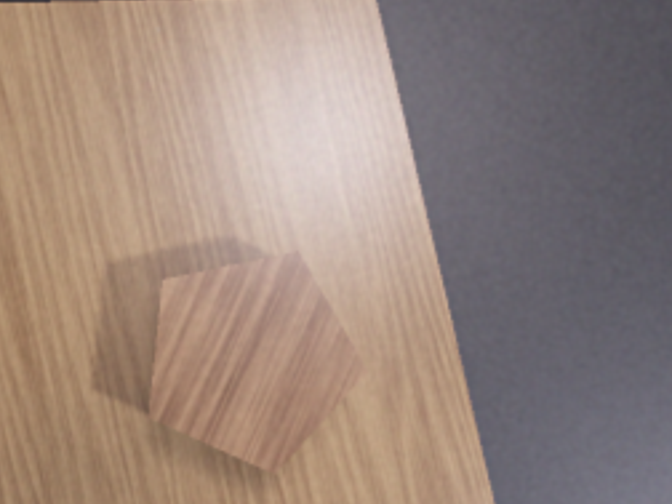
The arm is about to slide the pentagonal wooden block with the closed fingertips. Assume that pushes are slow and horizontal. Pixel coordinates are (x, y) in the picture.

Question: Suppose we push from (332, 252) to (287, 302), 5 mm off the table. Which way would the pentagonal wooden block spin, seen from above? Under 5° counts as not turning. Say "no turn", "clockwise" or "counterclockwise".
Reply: no turn
